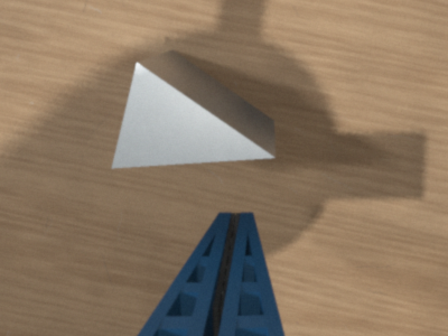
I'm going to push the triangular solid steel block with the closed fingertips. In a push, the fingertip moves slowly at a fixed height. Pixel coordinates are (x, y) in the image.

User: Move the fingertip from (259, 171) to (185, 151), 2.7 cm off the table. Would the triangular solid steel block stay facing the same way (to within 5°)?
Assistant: Yes.
